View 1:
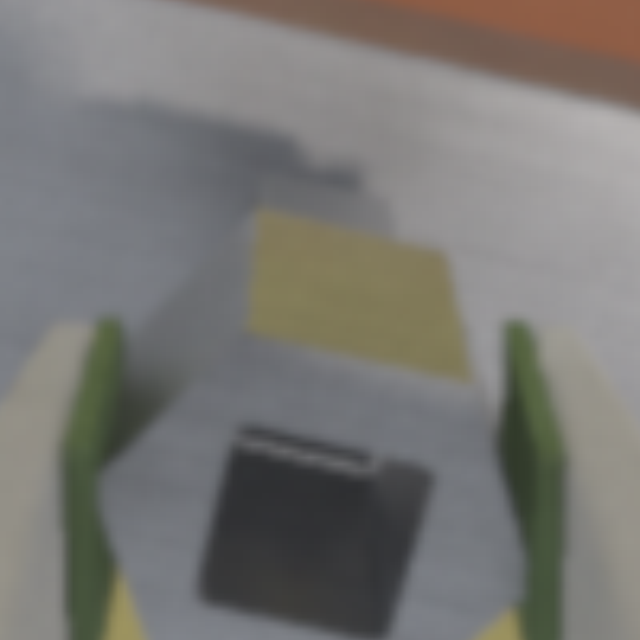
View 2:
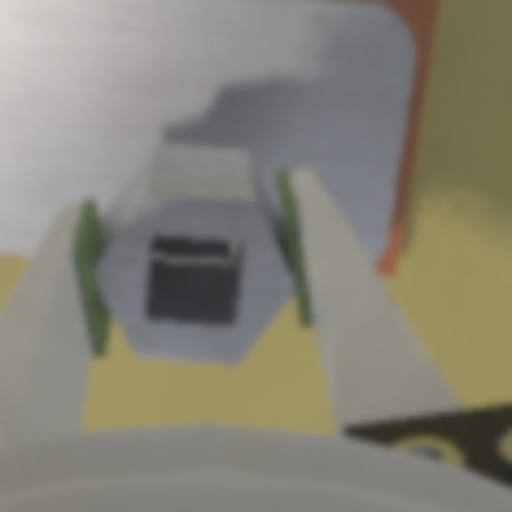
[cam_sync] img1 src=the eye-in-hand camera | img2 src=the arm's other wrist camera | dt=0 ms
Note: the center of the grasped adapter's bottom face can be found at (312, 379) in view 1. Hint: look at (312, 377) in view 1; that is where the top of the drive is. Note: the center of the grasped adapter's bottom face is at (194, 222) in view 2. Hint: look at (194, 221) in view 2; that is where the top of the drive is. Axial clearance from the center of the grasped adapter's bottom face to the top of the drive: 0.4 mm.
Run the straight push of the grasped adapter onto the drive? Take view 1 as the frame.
Yes. It's lined up and straight, so push it straight on.
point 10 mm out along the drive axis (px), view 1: (312, 439)
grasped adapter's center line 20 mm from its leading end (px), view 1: (312, 515)
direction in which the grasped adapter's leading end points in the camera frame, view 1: [0.04, -0.23, 0.97]
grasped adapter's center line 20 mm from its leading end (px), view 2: (194, 274)
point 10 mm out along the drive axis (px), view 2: (194, 246)
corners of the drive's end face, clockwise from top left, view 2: (156, 180), (238, 186), (230, 262), (150, 256)
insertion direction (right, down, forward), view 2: [0.00, -0.37, 0.93]
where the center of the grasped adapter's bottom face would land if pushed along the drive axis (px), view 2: (194, 221)
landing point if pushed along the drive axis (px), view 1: (312, 377)
